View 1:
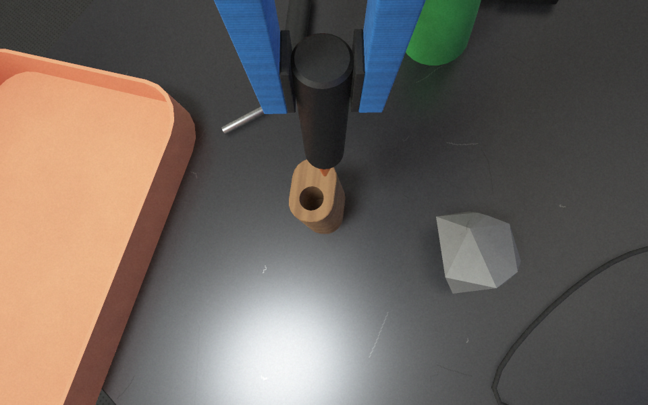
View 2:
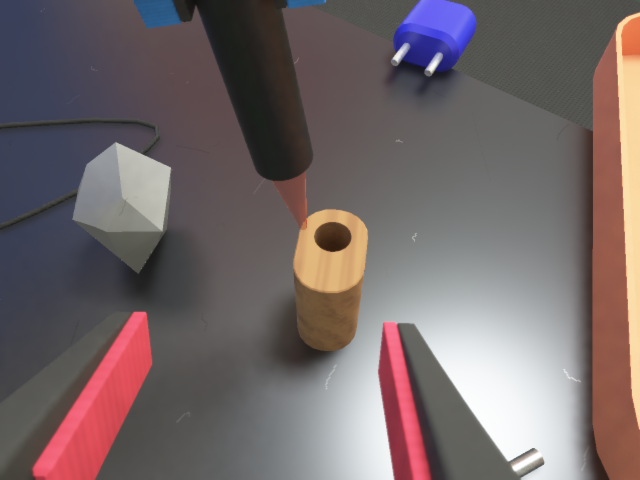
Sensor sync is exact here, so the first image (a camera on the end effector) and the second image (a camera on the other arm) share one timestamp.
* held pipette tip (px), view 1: (324, 174)
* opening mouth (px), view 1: (311, 198)
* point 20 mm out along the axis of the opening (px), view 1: (302, 187)
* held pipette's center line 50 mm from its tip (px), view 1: (323, 125)
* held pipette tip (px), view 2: (303, 227)
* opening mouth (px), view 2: (332, 236)
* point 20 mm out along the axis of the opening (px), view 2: (334, 195)
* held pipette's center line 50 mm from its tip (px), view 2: (262, 86)
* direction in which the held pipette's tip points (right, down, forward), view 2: [0.14, 0.57, 0.81]
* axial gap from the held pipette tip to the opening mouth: 14 mm
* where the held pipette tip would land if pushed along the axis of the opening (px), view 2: (304, 255)
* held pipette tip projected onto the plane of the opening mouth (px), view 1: (329, 182)
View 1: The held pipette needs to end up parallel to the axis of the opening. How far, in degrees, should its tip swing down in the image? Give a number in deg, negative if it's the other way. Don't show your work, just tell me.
-1.0
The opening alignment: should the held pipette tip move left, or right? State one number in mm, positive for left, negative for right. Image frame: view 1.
9
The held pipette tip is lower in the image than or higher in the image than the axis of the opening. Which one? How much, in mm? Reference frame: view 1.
higher, 7 mm
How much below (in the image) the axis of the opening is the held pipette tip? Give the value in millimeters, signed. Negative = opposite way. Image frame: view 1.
-7
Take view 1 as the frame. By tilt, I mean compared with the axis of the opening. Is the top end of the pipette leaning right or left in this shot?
Right.
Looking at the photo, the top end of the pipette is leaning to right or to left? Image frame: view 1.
right
